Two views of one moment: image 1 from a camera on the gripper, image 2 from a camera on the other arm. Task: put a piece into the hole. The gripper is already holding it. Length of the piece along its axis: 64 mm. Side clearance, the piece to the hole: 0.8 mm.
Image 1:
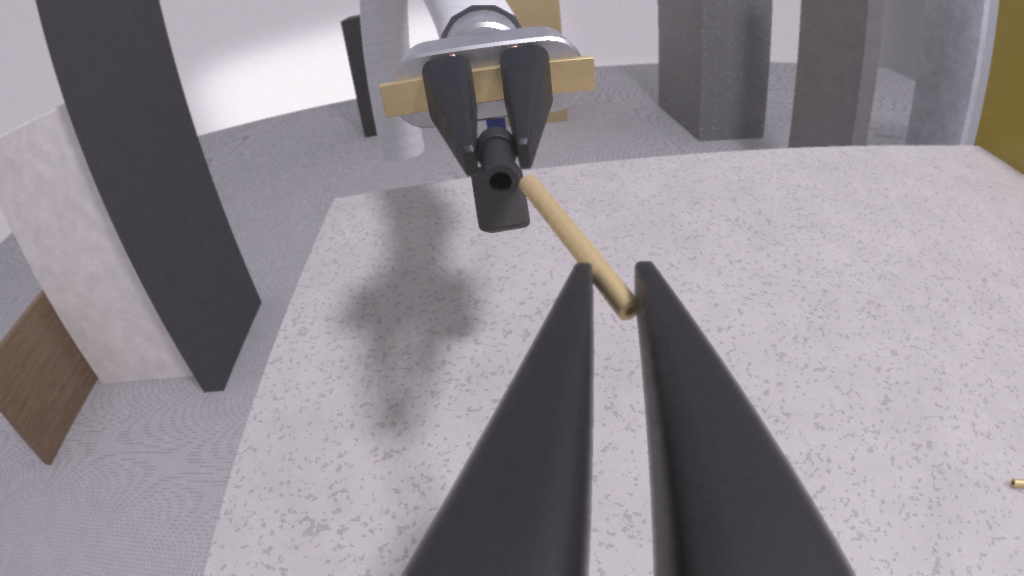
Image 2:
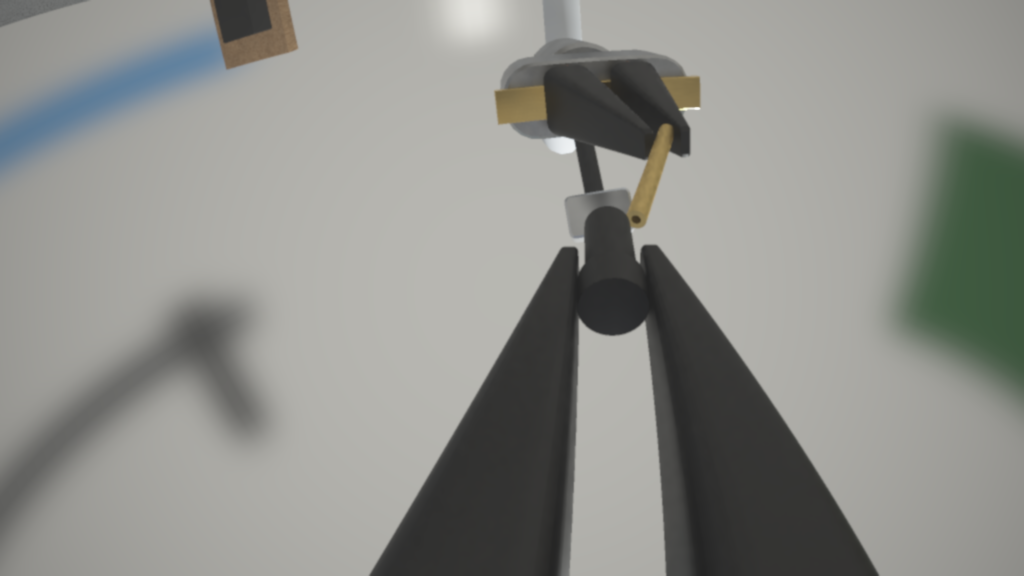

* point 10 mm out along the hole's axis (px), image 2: (605, 210)
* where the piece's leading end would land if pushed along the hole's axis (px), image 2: (639, 236)
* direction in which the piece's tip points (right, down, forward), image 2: [-0.38, 0.65, -0.66]
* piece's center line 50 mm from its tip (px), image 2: (661, 145)
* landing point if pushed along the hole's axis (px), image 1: (525, 170)
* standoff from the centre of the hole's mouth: 10.4 mm
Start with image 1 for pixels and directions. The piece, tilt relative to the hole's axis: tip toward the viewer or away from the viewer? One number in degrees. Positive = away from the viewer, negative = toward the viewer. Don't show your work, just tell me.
-8
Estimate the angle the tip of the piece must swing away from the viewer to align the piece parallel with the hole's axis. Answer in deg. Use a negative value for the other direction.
8
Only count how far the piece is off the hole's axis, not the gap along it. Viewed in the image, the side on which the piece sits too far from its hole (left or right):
Right
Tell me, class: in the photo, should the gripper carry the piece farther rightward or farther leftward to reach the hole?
It should carry it farther leftward.
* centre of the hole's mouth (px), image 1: (500, 182)
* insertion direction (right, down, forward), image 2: [-0.12, 0.57, -0.81]
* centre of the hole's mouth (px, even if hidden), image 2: (607, 226)
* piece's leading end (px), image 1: (528, 183)
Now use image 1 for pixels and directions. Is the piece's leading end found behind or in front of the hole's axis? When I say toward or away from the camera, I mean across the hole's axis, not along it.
in front
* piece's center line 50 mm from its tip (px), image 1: (603, 276)
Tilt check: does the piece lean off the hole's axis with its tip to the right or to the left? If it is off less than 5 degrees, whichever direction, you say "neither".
left
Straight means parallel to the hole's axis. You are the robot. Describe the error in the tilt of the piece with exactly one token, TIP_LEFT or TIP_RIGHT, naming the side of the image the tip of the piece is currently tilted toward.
TIP_LEFT
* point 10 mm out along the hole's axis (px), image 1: (502, 195)
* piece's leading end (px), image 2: (636, 219)
